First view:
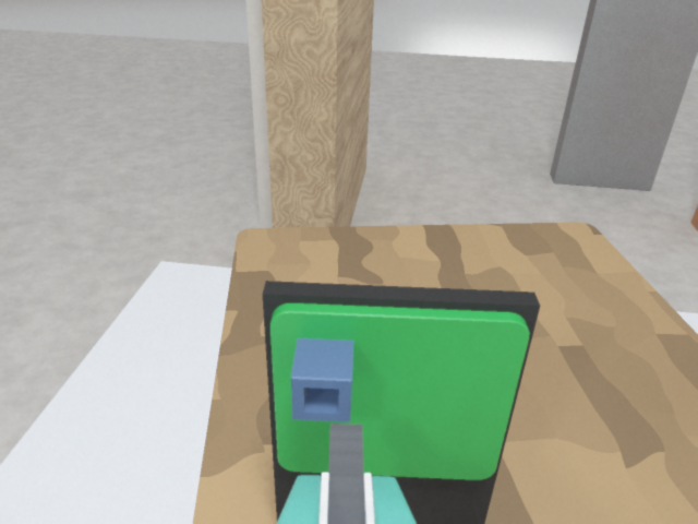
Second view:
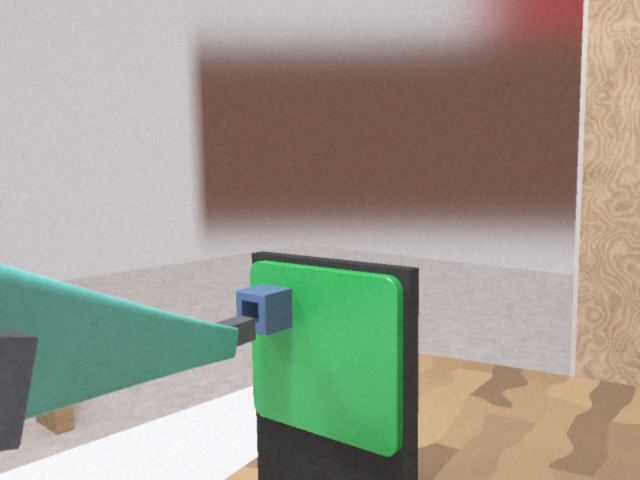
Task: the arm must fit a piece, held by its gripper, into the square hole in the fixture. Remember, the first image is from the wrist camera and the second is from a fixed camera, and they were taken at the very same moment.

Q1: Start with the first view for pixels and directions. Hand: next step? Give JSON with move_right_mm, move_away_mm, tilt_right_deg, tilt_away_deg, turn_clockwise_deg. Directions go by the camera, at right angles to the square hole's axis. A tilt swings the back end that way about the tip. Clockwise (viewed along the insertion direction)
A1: {"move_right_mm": -7.1, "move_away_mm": -2.5, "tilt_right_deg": -2, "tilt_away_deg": -1, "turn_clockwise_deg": 0}
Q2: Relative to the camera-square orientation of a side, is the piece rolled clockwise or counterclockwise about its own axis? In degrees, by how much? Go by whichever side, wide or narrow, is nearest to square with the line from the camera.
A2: clockwise, 1°
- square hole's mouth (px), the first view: (321, 401)
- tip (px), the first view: (346, 433)
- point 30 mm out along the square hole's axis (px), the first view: (311, 499)
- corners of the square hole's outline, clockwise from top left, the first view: (303, 387), (339, 389), (338, 414), (304, 412)
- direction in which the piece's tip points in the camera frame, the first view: [0.00, -0.54, 0.84]
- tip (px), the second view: (247, 327)
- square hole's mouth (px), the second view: (250, 313)
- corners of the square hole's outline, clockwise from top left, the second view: (241, 299), (258, 302), (259, 326), (242, 322)
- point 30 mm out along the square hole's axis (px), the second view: (190, 329)
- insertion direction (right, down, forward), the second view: [0.62, -0.11, 0.78]
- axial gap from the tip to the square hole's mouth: 8 mm
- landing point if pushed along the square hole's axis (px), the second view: (263, 322)
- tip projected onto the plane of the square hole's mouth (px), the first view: (347, 409)
